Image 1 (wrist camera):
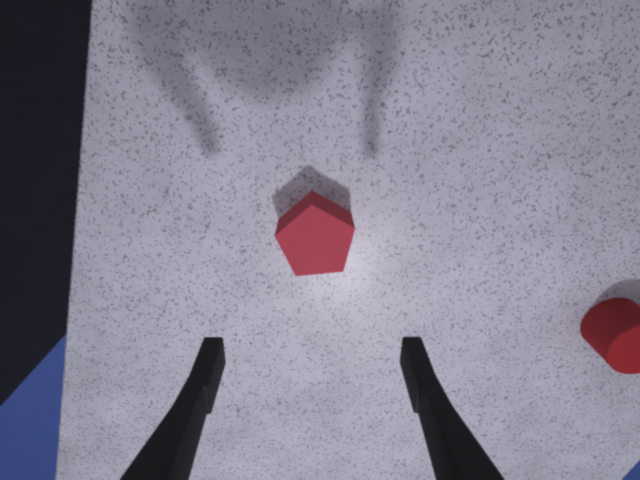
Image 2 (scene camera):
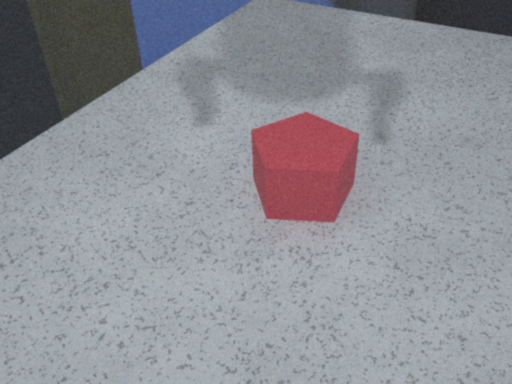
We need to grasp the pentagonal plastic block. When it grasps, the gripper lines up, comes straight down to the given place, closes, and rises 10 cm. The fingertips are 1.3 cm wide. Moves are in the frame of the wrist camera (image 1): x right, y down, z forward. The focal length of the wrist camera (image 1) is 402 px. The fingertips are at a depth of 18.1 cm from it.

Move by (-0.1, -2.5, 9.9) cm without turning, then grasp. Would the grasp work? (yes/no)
no

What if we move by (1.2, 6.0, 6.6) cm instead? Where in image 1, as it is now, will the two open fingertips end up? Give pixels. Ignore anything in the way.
(270, 418) and (399, 417)

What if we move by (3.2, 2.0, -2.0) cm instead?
(292, 415) and (490, 415)

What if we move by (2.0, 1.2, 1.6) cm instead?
(273, 366) and (434, 366)

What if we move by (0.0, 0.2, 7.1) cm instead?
(251, 323) and (378, 322)

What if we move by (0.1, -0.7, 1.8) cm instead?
(236, 325) and (396, 325)

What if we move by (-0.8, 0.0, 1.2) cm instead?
(214, 343) and (379, 343)

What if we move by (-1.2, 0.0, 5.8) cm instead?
(228, 323) and (361, 323)

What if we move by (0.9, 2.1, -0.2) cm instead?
(244, 398) and (422, 397)
